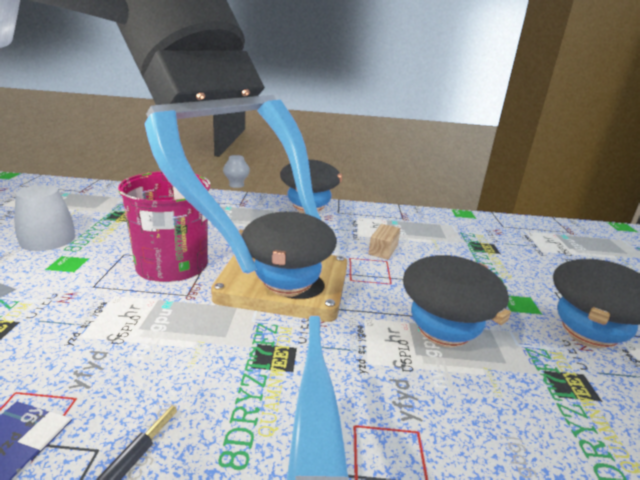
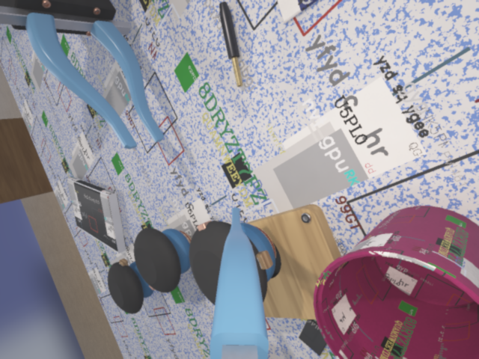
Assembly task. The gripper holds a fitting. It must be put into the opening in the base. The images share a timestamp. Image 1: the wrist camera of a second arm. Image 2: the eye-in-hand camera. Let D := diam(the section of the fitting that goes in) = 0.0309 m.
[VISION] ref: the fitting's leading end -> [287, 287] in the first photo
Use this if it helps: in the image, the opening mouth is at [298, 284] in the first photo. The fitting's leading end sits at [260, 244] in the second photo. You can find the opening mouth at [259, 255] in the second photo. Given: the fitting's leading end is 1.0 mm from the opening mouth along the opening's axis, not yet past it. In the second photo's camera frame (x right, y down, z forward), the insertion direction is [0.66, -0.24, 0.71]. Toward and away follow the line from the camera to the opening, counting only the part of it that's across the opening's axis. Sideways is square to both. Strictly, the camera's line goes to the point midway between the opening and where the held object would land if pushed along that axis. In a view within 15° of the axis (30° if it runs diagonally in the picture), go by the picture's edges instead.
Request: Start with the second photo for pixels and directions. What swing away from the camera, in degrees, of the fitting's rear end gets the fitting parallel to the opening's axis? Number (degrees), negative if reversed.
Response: 0
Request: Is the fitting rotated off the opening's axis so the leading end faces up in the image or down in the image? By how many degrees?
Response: 0 deg
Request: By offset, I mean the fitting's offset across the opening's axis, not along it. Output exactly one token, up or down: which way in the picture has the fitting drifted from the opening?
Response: up
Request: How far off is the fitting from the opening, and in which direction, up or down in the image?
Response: 5 mm up
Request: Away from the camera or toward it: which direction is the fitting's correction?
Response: Away from the camera.
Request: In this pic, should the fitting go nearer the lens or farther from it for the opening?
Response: Farther
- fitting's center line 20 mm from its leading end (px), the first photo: [288, 260]
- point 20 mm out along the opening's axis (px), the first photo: [299, 257]
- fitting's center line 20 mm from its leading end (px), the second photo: [241, 257]
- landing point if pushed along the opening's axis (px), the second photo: [261, 244]
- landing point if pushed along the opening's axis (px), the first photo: [287, 288]
